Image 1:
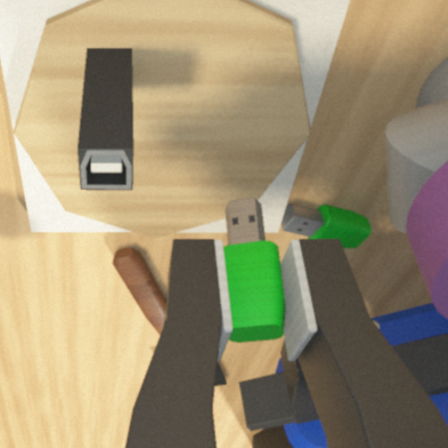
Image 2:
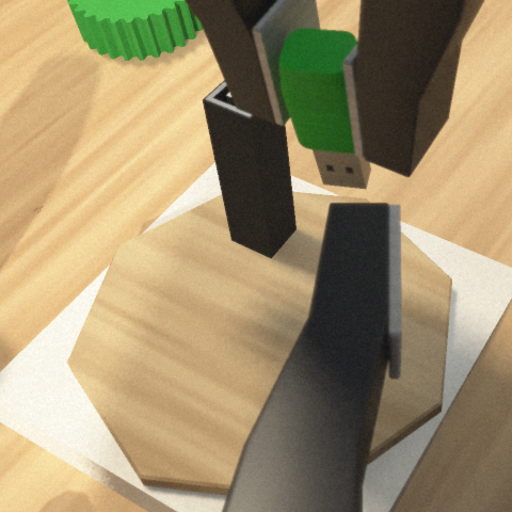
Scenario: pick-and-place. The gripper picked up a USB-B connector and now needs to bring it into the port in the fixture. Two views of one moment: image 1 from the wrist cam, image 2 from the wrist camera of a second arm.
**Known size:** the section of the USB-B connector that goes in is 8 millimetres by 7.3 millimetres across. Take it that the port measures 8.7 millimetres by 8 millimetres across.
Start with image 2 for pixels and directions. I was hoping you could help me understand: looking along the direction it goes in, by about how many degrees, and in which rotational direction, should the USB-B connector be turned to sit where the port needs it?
17.1° clockwise

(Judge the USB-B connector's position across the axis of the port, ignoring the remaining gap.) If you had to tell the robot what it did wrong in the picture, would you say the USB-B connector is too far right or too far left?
I'd say it's too far right.

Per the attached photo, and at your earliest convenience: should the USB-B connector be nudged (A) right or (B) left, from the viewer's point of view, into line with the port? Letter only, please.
B

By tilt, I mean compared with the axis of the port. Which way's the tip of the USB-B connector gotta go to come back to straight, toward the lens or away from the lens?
Toward

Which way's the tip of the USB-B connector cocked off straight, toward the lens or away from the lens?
Away

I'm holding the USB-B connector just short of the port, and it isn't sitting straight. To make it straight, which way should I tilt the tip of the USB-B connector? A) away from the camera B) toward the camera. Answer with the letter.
B

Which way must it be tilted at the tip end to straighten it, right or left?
left

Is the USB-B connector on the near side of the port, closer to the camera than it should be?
Yes

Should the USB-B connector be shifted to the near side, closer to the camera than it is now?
No
